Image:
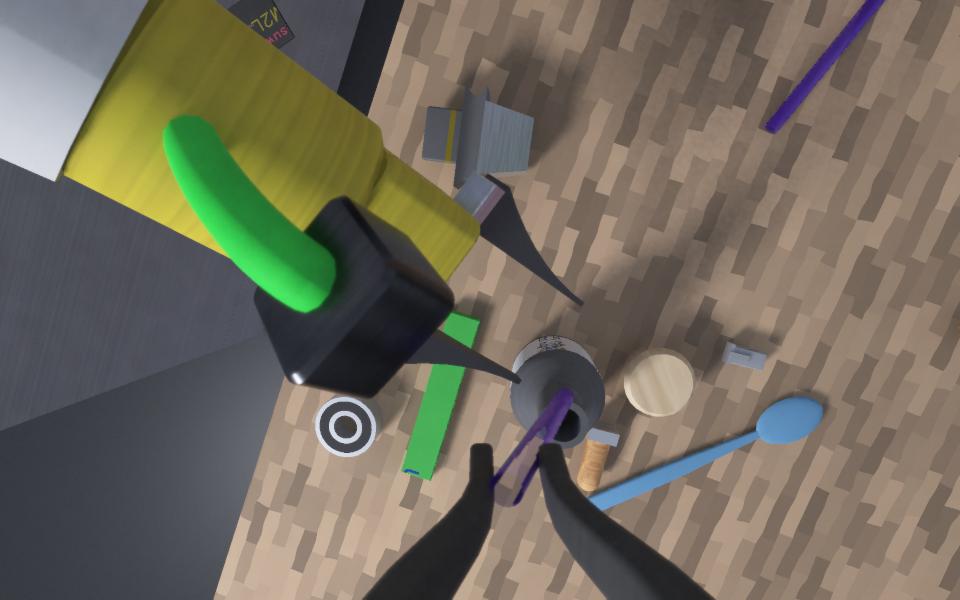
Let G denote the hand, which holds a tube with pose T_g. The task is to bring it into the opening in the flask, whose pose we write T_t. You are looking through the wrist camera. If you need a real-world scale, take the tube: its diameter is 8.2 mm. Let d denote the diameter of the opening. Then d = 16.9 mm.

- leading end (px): (564, 396)
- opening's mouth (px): (563, 424)
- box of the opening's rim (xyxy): [545, 407, 581, 442]
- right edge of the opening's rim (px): (580, 421)
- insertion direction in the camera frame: [0.08, -0.12, 0.99]
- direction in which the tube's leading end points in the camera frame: [0.26, 0.01, 0.97]
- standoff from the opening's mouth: 4 mm
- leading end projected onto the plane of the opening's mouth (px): (564, 394)
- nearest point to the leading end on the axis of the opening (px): (564, 427)
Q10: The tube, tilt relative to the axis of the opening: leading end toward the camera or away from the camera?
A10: away
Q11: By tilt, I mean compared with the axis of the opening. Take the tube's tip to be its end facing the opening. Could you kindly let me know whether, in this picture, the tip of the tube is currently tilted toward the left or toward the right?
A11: The tip is tilted toward the right.
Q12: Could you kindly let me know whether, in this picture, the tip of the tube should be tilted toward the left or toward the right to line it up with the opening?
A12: The tip should be tilted toward the left.
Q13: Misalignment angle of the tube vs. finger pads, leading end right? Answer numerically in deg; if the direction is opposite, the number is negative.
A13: 15
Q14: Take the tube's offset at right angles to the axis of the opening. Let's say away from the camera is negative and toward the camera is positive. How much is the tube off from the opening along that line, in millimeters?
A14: +15 mm
